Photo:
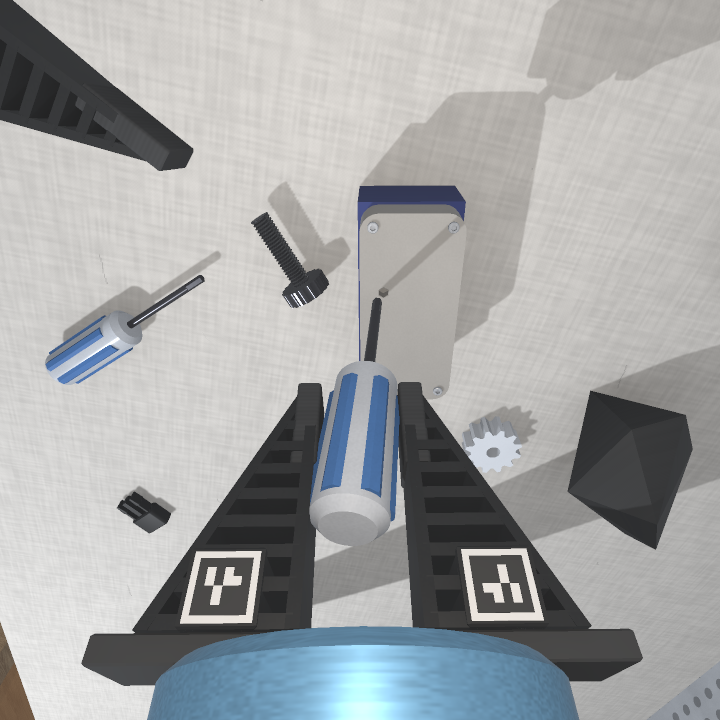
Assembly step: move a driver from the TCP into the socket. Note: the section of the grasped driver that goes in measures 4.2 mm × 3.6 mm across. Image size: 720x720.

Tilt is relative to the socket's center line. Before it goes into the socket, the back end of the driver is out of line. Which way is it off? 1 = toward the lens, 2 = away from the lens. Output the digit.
2
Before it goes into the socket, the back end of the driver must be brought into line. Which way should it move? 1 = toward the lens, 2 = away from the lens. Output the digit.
1
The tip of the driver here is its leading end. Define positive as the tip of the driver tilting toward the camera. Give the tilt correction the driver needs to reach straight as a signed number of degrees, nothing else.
-6
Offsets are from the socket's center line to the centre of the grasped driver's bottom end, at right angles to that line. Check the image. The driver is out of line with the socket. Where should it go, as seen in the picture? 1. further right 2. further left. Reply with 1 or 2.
1
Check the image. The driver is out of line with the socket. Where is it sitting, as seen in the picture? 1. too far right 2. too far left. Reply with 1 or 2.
2
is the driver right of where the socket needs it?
no
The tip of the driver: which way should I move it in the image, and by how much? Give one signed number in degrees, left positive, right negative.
4°
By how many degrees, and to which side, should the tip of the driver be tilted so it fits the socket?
4° to the left
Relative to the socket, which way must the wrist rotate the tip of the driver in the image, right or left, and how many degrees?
Left, 4 degrees
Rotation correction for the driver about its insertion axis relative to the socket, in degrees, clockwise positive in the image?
+20
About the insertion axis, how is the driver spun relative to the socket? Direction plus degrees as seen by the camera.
CCW 20°
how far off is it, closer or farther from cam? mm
farther, 2.0 mm
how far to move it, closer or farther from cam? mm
closer, 2.0 mm
